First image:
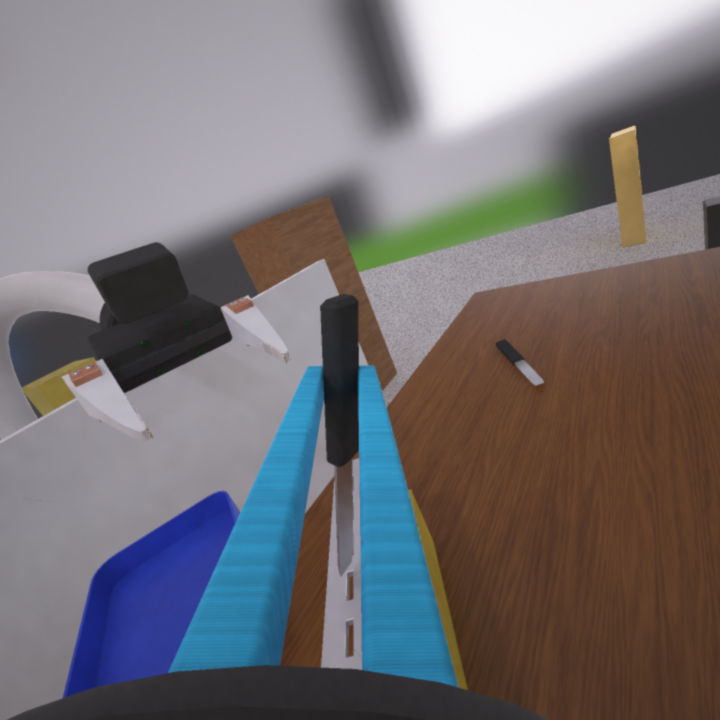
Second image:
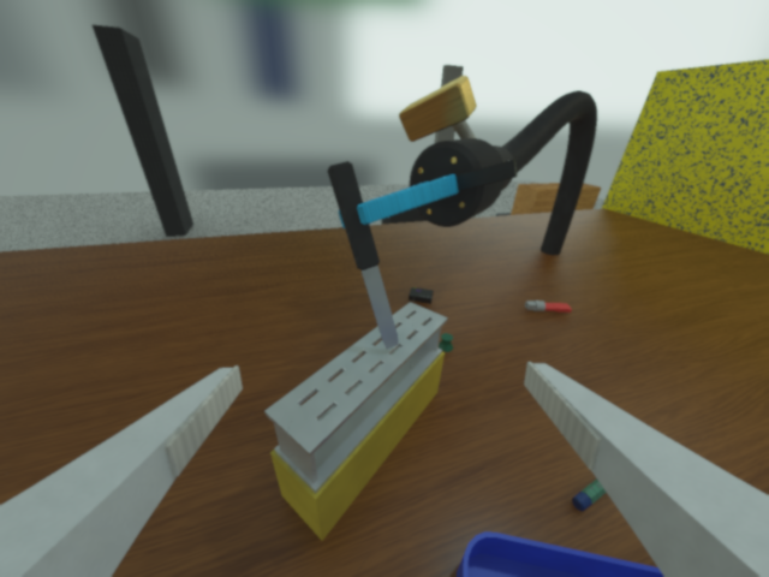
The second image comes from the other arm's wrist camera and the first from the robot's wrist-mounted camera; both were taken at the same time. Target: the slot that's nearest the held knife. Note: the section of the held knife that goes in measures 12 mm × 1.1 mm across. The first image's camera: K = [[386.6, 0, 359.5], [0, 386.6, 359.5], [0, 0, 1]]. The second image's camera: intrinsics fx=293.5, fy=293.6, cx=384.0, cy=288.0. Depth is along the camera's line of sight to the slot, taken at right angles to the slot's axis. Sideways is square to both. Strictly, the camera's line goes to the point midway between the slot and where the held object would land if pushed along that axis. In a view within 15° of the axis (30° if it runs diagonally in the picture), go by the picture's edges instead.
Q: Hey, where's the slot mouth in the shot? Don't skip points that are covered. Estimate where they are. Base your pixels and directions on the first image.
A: x=349, y=584
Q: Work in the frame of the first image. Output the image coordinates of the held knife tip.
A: x=346, y=569
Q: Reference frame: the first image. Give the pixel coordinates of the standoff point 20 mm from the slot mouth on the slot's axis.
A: x=333, y=555
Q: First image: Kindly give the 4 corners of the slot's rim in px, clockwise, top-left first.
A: x=346, y=572, x=353, y=570, x=353, y=598, x=346, y=600
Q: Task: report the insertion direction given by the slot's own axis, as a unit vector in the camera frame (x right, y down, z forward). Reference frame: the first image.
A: [0.36, 0.86, 0.36]
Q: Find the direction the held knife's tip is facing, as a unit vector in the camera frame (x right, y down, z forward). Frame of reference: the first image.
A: [0.00, 0.93, 0.36]
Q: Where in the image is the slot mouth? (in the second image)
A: x=395, y=349
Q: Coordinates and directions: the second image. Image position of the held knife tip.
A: x=392, y=346
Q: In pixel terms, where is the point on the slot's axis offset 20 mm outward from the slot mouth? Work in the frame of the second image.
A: x=397, y=327
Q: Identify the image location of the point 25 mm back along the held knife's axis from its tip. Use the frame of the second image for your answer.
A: x=383, y=316
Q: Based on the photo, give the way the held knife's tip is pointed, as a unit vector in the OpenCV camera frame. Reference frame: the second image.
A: [0.26, 0.92, 0.30]
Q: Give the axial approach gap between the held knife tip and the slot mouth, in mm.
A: 5
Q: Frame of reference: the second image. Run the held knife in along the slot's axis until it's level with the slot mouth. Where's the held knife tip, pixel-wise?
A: x=392, y=352
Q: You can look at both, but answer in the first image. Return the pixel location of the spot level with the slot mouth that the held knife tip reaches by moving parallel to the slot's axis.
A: x=350, y=576
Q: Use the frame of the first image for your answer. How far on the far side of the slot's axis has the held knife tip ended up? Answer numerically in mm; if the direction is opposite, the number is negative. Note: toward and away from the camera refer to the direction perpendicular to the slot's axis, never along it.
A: 4
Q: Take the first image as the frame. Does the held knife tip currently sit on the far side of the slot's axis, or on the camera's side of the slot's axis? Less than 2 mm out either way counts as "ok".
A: Far side
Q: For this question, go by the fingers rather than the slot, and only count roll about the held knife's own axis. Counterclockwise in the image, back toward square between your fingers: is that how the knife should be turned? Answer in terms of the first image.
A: Yes
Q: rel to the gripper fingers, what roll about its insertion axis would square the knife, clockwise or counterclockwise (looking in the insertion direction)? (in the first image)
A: counterclockwise
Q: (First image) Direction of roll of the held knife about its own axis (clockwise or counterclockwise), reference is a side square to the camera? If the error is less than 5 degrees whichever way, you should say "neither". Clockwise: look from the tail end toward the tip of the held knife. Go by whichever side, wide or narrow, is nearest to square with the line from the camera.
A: Clockwise
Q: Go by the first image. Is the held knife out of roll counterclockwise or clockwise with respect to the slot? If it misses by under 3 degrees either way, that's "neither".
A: Clockwise
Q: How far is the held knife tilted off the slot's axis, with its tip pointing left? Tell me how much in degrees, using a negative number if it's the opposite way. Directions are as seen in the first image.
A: 19
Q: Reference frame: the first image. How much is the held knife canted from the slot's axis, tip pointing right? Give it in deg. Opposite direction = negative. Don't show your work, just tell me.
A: -19
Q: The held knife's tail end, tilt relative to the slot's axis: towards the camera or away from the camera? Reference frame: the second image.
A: Away
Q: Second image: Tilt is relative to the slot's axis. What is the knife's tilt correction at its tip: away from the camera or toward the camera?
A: The tip needs 11° away from the camera.
